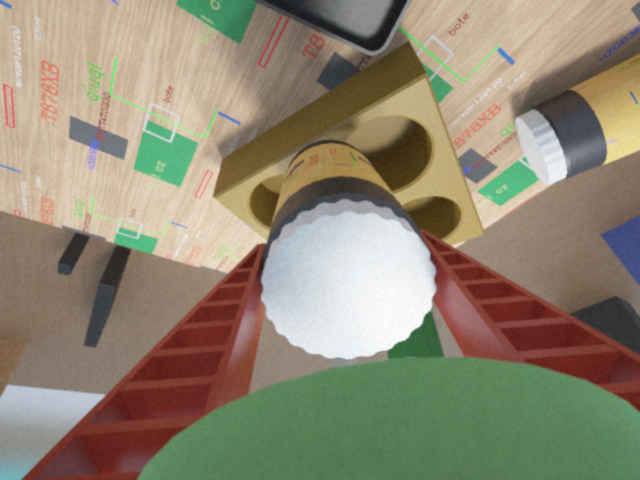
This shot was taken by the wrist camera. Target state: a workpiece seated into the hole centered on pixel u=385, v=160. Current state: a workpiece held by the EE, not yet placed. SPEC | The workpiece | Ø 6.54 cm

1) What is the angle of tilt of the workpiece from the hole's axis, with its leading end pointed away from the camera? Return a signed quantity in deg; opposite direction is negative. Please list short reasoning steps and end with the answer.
If it were straight, the workpiece would be seen about 41° from end-on
It's seen about 16° from end-on
Its tail end leans 41 - 16 = 25° closer to the camera, so its leading end points farther from the camera
So: 25

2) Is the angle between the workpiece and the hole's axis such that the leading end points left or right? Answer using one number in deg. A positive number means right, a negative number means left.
-5
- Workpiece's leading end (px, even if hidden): x=329, y=184
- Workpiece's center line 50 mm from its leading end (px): x=333, y=207
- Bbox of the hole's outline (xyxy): [339, 117, 432, 194]
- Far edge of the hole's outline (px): x=388, y=193
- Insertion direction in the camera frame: [-0.04, -0.77, 0.64]
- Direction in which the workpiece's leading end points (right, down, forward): [-0.02, -0.43, 0.90]
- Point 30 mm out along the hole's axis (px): x=392, y=186
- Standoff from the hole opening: 20.3 mm
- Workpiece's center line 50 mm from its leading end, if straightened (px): x=333, y=236
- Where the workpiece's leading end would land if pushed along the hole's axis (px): x=327, y=167
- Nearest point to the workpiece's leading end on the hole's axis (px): x=390, y=177
